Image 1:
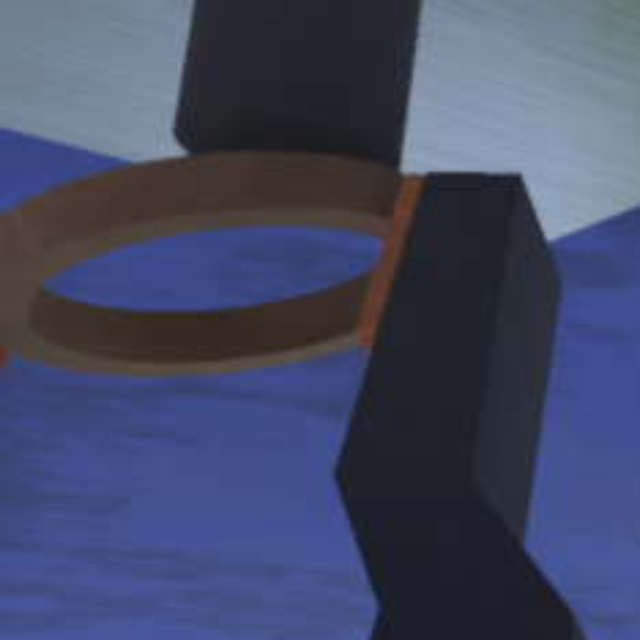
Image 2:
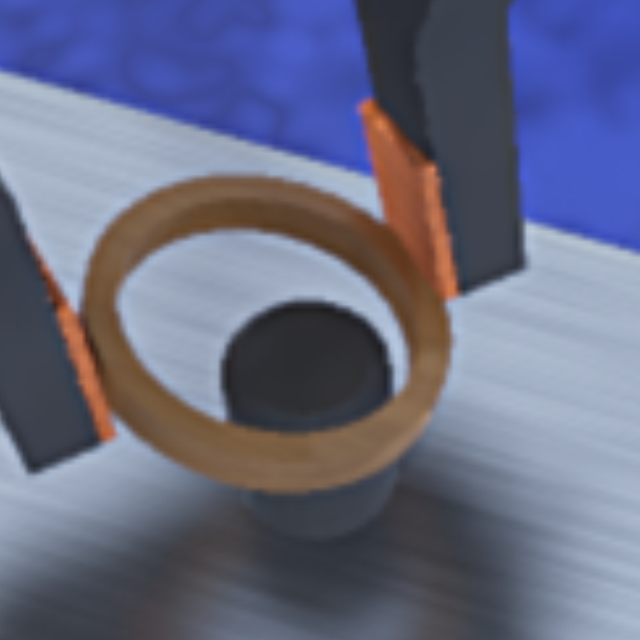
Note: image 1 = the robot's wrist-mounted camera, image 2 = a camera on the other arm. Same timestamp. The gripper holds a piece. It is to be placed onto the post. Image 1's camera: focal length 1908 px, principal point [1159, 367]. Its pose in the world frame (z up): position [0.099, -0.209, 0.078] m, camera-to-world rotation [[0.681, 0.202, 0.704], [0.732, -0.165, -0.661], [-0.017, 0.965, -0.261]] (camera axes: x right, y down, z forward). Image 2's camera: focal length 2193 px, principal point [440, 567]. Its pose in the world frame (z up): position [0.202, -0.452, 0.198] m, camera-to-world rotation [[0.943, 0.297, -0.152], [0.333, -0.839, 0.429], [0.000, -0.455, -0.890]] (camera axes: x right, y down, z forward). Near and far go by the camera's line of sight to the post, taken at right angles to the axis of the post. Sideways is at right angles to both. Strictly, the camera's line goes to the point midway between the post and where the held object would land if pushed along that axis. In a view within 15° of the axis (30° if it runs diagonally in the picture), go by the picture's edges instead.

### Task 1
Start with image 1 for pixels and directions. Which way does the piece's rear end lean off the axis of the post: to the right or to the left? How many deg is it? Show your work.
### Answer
Leading end at [223, 244]
10 mm back along its center line: [242, 365]
If it were straight, that would be at [204, 370]
The difference has a component of 37.4 px to the right
At about 14.8 px/mm, that's 37.4 / 14.8 = 2.5 mm
Its rear end leans asin(2.5 / 10) = 14° that way, so its leading end points to the left
Answer: 14° right
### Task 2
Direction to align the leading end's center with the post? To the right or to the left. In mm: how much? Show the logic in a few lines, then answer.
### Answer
Leading end at [223, 244], post at [285, 175]
Gap along the axis ≈ 5.7 mm
Pushed straight on, it lands at [234, 175]
Its miss has a component of 50.8 px to the left
Scale that way ≈ 14.38 px/mm
Offset = 50.8 / 14.38 = 3.5 mm
Answer: 3.5 mm right
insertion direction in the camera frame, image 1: [0.02, -0.97, 0.26]
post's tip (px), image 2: [304, 359]
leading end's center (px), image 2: [261, 344]
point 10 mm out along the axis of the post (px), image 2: [298, 298]
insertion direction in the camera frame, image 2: [0.00, 0.46, 0.89]
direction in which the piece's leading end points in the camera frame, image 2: [-0.25, 0.55, 0.80]
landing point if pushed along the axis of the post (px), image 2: [266, 377]
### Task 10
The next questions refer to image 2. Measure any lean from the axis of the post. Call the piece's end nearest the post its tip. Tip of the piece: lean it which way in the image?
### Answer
Right
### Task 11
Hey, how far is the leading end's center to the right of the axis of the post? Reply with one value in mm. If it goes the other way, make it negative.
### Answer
-3.7
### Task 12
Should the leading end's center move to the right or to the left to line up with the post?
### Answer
right
